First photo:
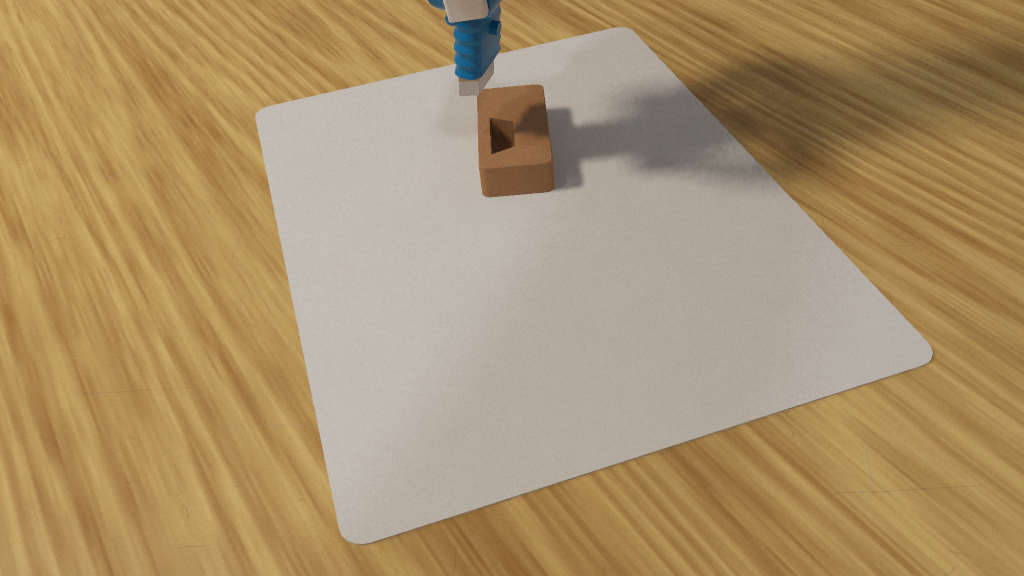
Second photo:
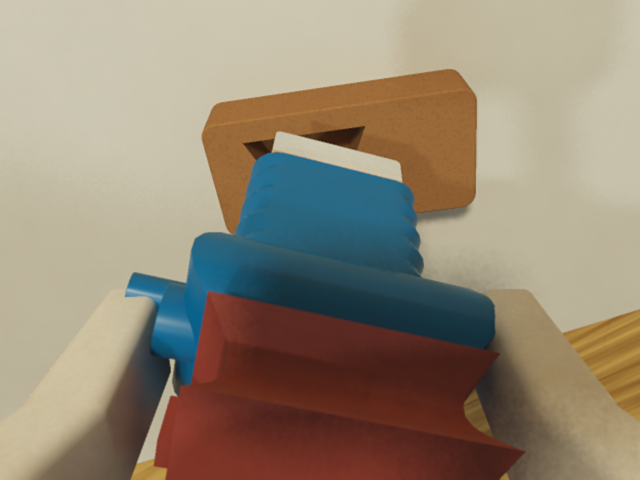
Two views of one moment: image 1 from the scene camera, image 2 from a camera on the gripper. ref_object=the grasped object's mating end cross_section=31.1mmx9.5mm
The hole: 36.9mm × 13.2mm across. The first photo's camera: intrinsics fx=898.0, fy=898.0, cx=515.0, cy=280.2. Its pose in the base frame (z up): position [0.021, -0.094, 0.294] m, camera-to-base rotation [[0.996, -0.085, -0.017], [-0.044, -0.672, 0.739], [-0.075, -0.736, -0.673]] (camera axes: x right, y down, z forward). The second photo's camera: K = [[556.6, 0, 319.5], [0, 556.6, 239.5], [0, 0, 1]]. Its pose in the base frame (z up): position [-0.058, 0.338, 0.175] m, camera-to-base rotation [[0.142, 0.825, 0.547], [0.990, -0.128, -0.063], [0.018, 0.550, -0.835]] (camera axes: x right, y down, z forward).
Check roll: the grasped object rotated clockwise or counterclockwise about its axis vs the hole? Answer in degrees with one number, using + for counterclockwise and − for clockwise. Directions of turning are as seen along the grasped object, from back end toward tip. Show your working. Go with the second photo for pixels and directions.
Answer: Across its tip, its midline runs from (278, 147) to (388, 175)
Matched to the hole, that would run from (278, 167) to (391, 155)
So it's rolled about 23° clockwise
=> -23
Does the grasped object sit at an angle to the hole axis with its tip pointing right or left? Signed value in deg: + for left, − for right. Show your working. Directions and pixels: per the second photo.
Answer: Tip at (334, 161)
50 mm back along its center line: (326, 306)
If it were straight, that would be at (345, 285)
The difference has a component of 19.1 px left
At about 5.64 px/mm, that's 19.1 / 5.64 = 3.4 mm
Its back end leans asin(3.4 / 50) = 4° that way, so its tip points right
=> -4
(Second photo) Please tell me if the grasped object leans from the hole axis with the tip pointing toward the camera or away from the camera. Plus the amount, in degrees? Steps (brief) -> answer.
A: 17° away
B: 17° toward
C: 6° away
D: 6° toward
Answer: If it were straight, the grasped object would be seen about 25° from end-on
It's seen about 31° from end-on
Its back end leans 31 - 25 = 6° away from the camera, so its tip points toward the camera
=> D
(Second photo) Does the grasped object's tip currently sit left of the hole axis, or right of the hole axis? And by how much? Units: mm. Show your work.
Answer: Tip at (334, 161), hole at (307, 154)
Gap along the axis ≈ 28.5 mm
Pushed straight in, it lands at (330, 119)
Its miss has a component of 24.5 px right
Scale that way ≈ 3.36 px/mm
Offset = 24.5 / 3.36 = 7.3 mm
=> 7.3 mm right
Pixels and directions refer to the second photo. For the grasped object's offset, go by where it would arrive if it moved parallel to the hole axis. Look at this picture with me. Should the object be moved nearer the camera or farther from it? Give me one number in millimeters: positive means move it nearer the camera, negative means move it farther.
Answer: -11.0 mm
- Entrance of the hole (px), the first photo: (502, 134)
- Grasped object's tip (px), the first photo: (478, 82)
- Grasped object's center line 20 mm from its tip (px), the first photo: (478, 50)
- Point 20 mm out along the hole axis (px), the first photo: (499, 103)
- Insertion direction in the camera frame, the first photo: [0.07, 0.74, 0.67]
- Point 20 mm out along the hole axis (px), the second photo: (307, 185)
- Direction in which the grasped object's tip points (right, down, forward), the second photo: [0.05, -0.63, 0.77]
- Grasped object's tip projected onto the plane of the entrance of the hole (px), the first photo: (483, 127)
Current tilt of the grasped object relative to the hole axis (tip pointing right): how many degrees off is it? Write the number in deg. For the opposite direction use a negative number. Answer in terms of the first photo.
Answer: -5
